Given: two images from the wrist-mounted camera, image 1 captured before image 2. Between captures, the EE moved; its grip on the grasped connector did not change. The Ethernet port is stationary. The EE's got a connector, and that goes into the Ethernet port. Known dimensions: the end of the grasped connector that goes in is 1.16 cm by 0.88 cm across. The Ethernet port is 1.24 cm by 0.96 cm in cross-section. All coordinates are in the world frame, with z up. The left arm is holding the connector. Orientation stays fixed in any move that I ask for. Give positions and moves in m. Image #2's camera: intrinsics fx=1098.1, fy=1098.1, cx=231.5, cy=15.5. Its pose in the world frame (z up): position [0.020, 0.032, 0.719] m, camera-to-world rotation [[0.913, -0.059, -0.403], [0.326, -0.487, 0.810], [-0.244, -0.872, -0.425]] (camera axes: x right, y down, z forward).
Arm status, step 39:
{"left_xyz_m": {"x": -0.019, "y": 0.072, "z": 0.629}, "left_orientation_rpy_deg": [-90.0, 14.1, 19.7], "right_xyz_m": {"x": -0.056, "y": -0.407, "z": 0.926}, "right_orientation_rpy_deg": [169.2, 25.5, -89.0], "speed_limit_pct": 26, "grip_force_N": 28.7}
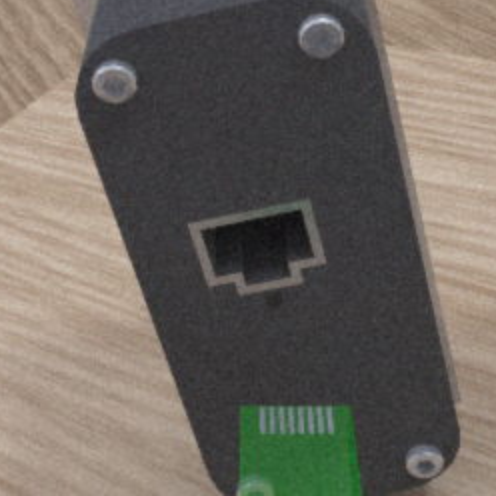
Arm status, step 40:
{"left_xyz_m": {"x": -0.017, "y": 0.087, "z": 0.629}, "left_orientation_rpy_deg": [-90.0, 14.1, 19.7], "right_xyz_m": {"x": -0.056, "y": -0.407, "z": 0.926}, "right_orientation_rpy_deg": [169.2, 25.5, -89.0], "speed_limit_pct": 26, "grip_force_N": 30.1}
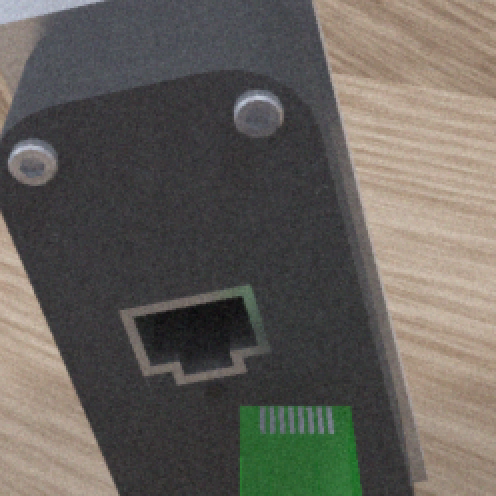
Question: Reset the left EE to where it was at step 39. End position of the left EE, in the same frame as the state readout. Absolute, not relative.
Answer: {"x": -0.019, "y": 0.072, "z": 0.629}
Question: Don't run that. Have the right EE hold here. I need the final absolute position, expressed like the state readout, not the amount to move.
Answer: {"x": -0.056, "y": -0.407, "z": 0.926}
